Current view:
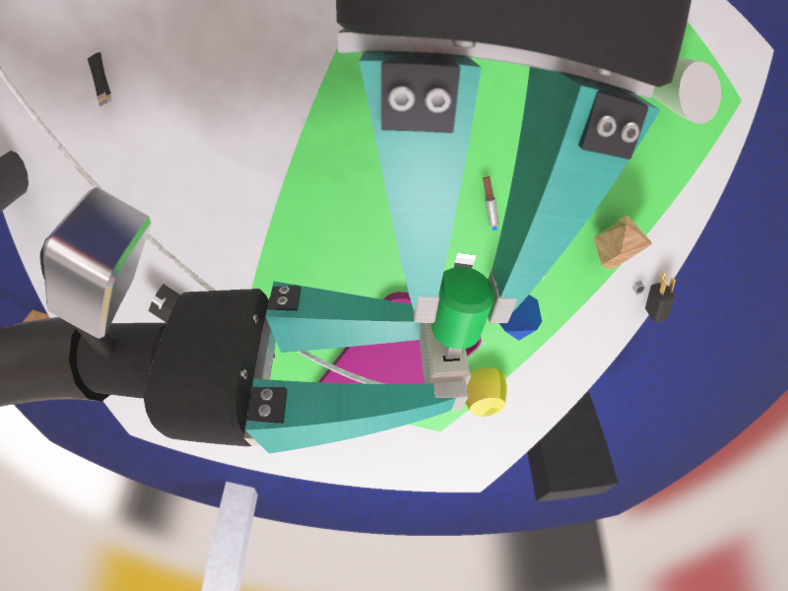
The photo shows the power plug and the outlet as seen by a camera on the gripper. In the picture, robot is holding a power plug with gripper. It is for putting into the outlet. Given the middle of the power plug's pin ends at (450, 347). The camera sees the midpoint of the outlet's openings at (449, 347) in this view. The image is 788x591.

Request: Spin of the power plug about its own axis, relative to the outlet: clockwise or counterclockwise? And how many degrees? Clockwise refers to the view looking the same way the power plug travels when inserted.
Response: 0.0 degrees
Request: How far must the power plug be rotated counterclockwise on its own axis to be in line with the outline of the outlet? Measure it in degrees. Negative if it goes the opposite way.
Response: 0.0
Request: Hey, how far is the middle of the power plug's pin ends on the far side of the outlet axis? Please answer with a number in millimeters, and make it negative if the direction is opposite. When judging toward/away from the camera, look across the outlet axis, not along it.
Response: 0.2
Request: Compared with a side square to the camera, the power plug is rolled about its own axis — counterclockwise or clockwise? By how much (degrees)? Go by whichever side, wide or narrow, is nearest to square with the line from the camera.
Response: Counterclockwise, 22.0 degrees
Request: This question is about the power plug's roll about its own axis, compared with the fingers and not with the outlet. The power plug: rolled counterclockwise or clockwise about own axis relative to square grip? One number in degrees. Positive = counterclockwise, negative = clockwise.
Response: 3.3
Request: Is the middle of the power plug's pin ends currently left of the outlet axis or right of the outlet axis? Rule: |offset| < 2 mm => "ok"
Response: ok
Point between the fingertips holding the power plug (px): (460, 308)
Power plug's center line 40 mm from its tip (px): (464, 293)
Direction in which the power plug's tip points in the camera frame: [-0.01, 0.67, 0.74]
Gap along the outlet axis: 0.2 mm
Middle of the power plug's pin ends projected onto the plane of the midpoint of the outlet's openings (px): (449, 347)
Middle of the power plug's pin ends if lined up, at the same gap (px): (449, 347)
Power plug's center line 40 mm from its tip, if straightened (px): (464, 293)
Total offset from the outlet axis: 0.3 mm
